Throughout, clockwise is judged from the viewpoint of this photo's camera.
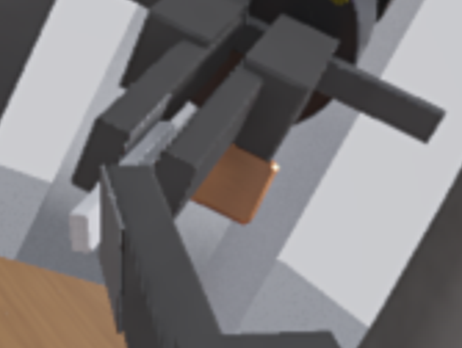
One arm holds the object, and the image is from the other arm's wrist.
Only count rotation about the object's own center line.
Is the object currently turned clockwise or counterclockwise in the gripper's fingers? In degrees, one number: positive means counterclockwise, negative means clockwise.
26

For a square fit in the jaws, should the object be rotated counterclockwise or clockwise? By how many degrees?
26° clockwise

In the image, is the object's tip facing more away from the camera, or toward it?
toward
